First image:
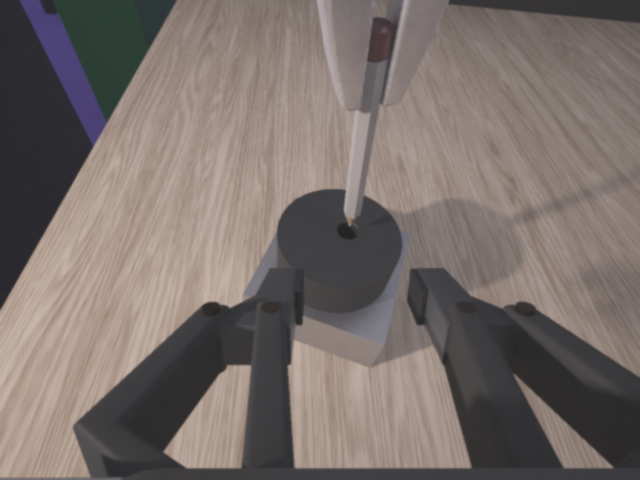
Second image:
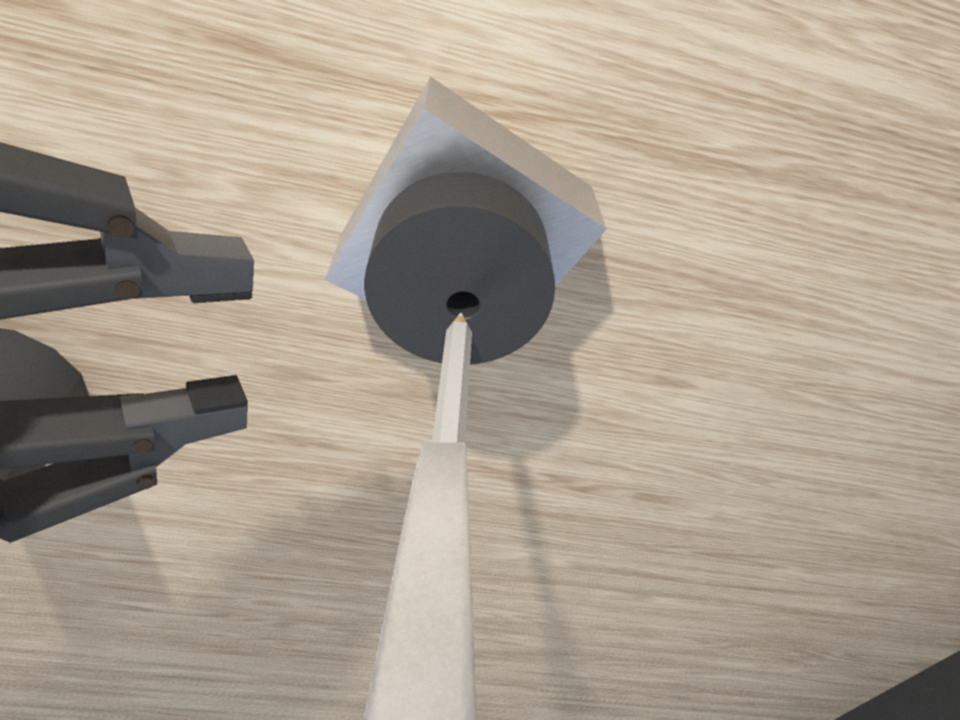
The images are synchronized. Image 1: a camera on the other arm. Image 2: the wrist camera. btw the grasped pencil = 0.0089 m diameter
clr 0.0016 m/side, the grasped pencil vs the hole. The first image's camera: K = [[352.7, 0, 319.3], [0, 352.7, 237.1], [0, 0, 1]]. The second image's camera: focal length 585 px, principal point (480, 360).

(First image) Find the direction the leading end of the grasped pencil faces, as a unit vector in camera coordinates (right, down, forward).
[-0.01, 0.57, 0.82]

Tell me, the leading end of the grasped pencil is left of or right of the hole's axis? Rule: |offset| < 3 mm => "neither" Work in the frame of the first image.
neither

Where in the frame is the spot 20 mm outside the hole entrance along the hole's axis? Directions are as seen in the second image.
(462, 339)

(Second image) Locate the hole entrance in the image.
(463, 305)

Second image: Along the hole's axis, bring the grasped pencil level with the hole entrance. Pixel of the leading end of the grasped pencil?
(461, 305)

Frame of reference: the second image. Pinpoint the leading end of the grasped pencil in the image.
(460, 314)

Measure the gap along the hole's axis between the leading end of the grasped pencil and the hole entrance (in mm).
5.4 mm

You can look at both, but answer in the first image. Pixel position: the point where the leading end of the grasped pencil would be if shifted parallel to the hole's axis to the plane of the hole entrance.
(348, 231)

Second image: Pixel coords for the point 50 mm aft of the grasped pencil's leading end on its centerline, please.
(452, 402)

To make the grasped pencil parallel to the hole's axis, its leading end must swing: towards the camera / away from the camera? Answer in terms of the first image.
towards

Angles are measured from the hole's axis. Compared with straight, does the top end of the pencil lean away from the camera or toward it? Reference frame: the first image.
toward

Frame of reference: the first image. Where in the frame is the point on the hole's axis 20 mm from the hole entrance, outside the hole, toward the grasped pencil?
(354, 206)

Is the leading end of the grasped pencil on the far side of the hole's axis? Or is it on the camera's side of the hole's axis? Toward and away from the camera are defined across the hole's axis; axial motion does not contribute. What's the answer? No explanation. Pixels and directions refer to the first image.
camera's side

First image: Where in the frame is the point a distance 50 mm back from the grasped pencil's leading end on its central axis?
(360, 155)

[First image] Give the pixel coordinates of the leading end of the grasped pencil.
(350, 225)

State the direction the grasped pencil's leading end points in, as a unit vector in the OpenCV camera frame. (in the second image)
[0.03, -0.59, 0.81]

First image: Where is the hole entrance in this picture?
(348, 230)
